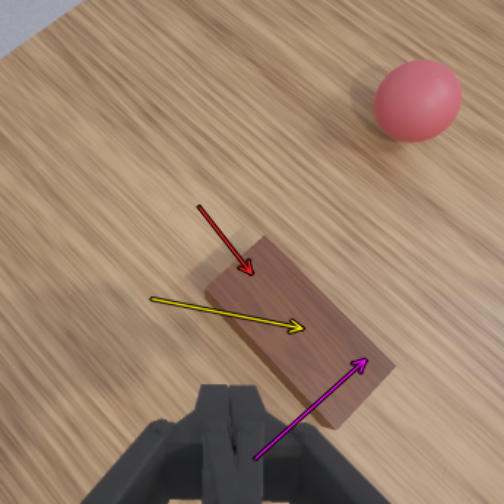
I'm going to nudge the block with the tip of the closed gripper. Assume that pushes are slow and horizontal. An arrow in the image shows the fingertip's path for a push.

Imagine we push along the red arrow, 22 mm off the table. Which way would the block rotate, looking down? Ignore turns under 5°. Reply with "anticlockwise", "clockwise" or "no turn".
no turn
